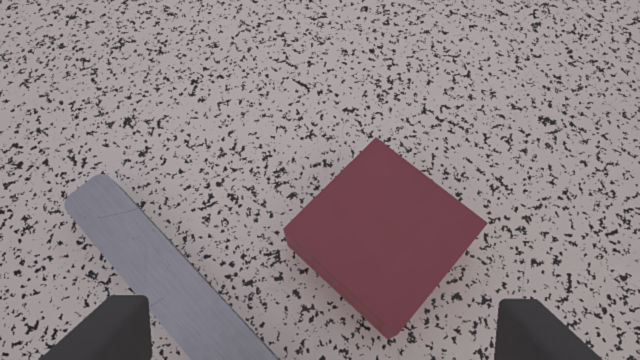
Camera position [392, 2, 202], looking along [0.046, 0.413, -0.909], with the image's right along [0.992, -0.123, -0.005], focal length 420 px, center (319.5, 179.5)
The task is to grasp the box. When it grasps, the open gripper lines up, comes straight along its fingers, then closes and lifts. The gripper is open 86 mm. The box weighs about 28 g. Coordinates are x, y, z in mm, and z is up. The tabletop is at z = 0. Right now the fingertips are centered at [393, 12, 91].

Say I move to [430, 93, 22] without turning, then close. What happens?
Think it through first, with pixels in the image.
Open fingertips: [289, 156] and [466, 157]
Their height above the table: 22 mm
Way in: clear.
The fingers overlap it by 12 mm from their tips.
They meet a corner or a slope.
That's too steep for friction to hold.
Answer: It slips out of the fingers as they lift.

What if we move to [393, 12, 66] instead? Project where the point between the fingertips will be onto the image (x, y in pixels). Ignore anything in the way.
[322, 336]

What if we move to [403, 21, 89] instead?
[355, 289]

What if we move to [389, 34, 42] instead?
[304, 280]

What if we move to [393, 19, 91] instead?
[318, 301]

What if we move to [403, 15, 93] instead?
[361, 308]
